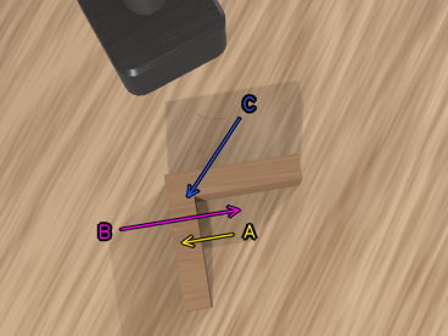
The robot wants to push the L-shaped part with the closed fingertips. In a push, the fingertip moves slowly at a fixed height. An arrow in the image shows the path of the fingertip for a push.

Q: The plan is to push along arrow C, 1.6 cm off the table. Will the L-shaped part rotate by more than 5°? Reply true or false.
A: true
